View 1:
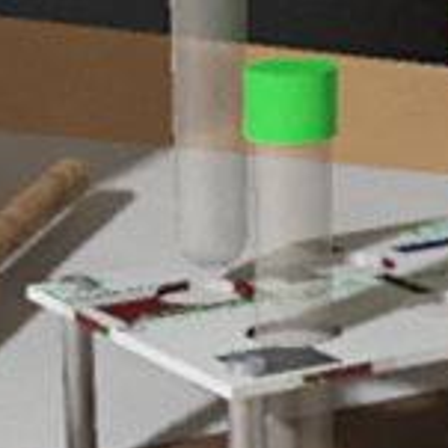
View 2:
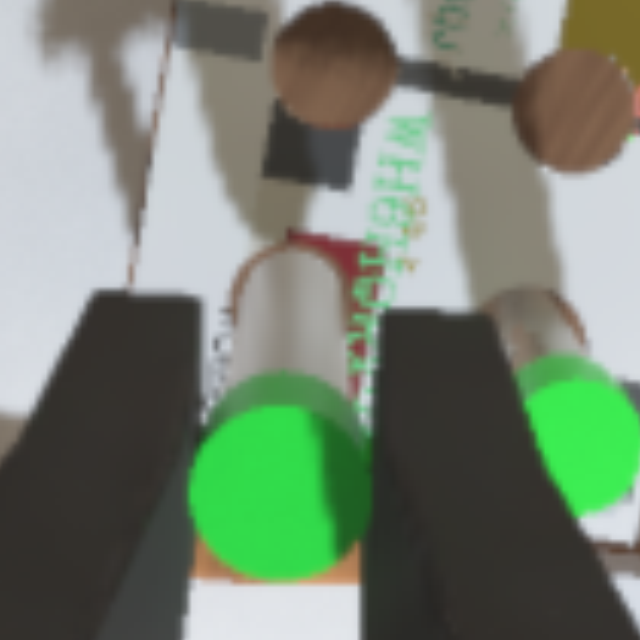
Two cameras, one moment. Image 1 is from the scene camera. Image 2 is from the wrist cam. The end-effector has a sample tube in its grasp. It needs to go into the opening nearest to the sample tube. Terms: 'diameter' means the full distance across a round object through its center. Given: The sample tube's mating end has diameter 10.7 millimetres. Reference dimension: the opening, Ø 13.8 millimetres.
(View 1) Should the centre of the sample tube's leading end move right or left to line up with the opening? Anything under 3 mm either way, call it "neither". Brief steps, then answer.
Leading end at (213, 267), opening at (200, 291)
Gap along the axis ≈ 3.4 mm
Pushed straight in, it lands at (213, 289)
Its miss has a component of 12.8 px right
Scale that way ≈ 6.7 px/mm
Offset = 12.8 / 6.7 = 1.9 mm
So: neither
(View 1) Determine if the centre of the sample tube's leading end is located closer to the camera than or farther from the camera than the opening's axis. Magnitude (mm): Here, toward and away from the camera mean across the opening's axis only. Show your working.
View 1: leading end at (213, 267), opening at (200, 291)
View 2: leading end at (292, 290), opening at (290, 304)
Let g be the gap along the axis, d the offset away from view 1's camera, and s the offset to the right in view 1
s ≈ 1.9 mm
In view 1 it looks 3.6 mm out along the axis: 0.96 g + 0.27 d = 3.6
In view 2 it looks 0.1 mm across the axis (right is positive): -0.81 d + 0.59 s = 0.1
Solving: g = 3.4 mm, d = 1.3 mm
So: 1.3 mm farther
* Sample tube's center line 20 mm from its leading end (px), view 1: (210, 136)
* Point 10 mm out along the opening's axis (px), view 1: (199, 226)
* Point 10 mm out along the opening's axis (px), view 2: (289, 325)
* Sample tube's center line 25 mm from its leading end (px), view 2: (289, 346)
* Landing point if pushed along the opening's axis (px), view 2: (293, 284)
